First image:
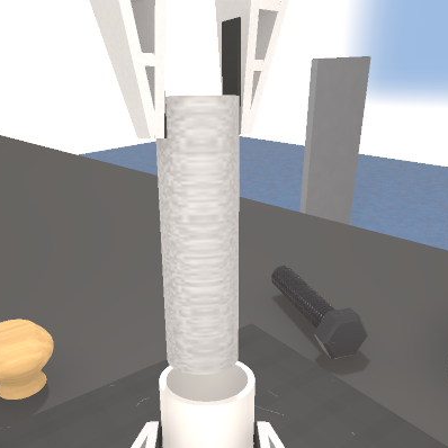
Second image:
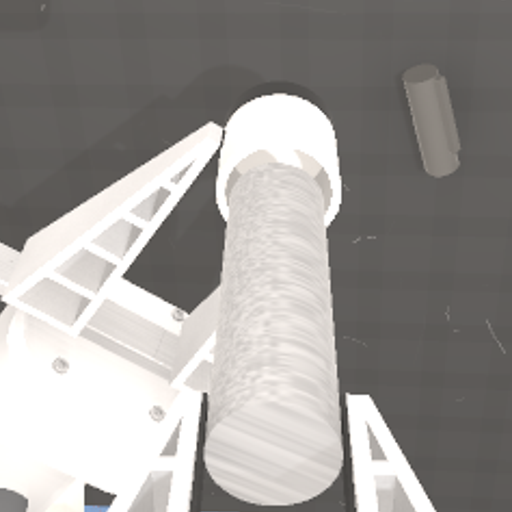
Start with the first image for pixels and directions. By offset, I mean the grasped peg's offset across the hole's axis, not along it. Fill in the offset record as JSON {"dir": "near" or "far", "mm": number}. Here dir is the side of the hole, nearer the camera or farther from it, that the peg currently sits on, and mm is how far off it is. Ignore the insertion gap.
{"dir": "far", "mm": 1.0}
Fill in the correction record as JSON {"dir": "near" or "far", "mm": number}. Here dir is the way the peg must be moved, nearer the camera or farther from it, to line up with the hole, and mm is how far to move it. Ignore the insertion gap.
{"dir": "near", "mm": 1.0}
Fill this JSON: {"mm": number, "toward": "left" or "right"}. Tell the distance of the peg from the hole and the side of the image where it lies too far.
{"mm": 1.3, "toward": "left"}
